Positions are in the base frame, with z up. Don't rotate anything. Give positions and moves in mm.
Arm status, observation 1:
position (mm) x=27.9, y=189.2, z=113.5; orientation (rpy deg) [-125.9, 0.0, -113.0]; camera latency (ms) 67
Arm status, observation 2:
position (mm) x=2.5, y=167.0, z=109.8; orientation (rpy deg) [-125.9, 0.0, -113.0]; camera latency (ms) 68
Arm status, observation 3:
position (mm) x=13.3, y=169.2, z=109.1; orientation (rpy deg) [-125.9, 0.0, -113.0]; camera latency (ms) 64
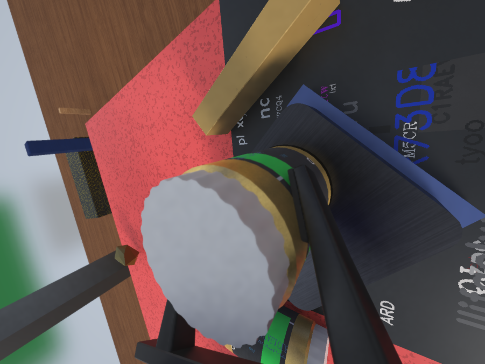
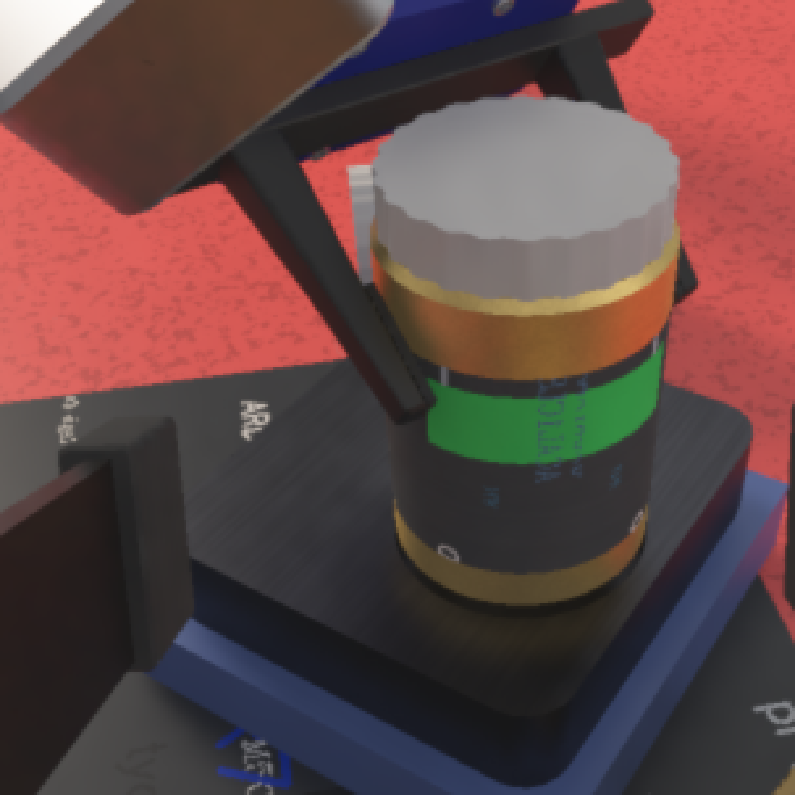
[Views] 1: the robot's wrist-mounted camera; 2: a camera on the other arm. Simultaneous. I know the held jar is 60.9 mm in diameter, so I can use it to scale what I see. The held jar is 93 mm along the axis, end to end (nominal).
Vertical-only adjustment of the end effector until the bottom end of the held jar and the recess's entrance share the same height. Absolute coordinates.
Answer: x=13.3, y=169.2, z=107.3
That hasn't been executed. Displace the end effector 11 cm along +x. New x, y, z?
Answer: x=123.3, y=169.2, z=109.1
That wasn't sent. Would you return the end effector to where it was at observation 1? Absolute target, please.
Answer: x=27.9, y=189.2, z=113.5
